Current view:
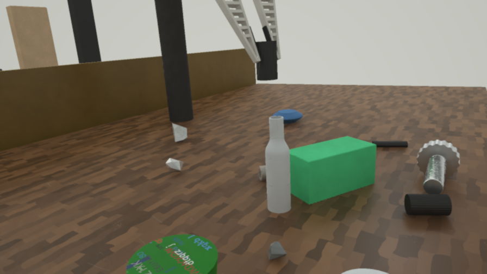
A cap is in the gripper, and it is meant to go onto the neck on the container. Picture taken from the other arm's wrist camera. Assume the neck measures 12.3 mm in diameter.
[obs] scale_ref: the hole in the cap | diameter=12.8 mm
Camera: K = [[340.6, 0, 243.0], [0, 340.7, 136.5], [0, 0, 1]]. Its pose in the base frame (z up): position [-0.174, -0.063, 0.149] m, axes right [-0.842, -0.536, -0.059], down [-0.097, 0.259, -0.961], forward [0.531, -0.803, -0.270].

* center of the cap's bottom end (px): (267, 79)
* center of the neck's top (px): (276, 117)
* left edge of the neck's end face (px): (268, 117)
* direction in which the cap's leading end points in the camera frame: [0.06, 0.96, 0.27]
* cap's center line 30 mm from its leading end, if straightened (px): (265, 42)
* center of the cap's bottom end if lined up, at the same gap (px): (274, 79)
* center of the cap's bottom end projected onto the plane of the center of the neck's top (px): (268, 116)
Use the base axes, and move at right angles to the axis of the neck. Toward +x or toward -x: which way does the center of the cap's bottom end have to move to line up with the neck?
-x
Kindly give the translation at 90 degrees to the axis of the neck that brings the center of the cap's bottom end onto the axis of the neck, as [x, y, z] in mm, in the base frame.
[-7.6, 1.0, 0.0]
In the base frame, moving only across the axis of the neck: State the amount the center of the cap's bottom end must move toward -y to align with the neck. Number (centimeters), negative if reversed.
-0.10
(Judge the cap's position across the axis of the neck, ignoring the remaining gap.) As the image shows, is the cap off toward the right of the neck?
No
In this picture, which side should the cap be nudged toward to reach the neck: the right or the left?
It should be nudged toward the right.
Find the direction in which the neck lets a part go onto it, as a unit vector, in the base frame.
[0.00, 0.00, -1.00]
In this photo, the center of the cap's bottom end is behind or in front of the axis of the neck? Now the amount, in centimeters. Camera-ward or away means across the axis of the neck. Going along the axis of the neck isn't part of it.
Can't tell exactly from this view: somewhere between 0.00 cm and 1.70 cm behind. A closer look or another angle would help.
